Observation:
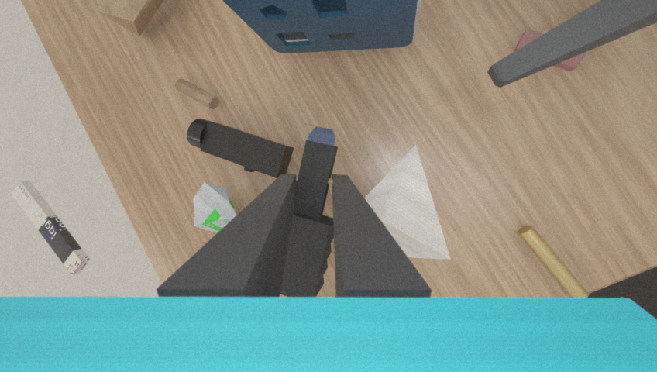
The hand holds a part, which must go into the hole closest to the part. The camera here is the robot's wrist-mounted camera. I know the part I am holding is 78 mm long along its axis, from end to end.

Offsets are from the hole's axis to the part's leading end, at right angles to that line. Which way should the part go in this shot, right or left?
It should go right.
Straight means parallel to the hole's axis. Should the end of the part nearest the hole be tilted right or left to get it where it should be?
left
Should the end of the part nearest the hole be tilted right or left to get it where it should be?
left
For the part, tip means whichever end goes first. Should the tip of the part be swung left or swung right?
It should be swung left.
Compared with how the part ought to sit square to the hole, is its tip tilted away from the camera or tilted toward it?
Toward it
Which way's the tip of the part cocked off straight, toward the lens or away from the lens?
Toward
